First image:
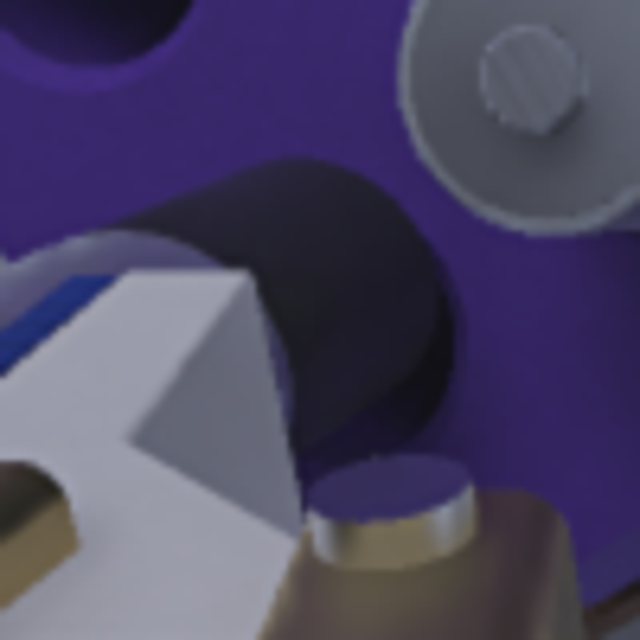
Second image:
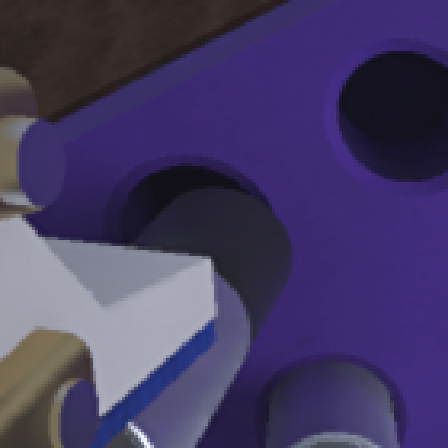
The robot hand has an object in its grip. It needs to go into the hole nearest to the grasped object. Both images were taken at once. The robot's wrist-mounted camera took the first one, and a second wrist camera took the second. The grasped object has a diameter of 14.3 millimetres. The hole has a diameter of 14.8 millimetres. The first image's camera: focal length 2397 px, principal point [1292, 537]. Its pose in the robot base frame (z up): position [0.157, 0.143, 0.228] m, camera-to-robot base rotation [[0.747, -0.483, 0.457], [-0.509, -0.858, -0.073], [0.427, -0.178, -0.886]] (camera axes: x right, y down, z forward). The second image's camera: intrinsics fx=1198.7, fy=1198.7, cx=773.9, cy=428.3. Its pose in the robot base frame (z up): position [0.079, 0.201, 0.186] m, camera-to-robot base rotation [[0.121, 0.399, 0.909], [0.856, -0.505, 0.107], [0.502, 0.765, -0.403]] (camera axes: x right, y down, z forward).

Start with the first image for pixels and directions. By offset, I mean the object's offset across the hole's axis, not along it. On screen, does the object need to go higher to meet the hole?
No
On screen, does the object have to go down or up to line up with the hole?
Down
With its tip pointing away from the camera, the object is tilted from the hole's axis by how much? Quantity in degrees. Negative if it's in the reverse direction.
5
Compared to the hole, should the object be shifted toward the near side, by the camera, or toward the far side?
Toward the far side, 1 mm.
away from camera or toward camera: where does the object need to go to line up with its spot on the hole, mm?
away from camera, 1 mm
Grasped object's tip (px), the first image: [313, 282]
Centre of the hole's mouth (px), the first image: [321, 339]
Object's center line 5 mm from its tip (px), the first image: [277, 302]
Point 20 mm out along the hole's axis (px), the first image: [118, 365]
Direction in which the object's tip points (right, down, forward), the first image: [0.00, -0.32, 0.95]
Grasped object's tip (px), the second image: [225, 249]
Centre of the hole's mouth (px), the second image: [193, 234]
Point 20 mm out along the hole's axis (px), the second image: [175, 283]
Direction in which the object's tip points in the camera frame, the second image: [-0.15, -0.47, 0.87]
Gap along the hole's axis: 2 mm
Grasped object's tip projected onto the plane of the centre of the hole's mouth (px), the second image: [227, 244]
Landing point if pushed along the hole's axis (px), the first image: [334, 280]
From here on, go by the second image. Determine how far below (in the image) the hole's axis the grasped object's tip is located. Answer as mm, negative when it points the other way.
1
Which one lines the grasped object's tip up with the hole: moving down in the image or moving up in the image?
Up
